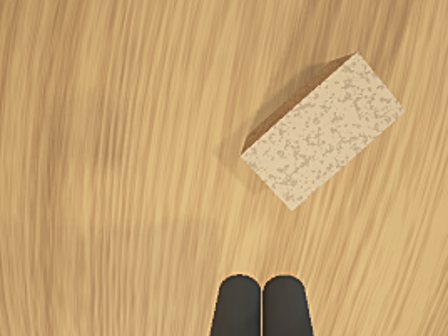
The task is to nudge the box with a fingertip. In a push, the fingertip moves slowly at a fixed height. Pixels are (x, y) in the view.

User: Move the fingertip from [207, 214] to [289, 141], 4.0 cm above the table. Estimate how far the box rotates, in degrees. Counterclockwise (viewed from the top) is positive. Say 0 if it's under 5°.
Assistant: 0
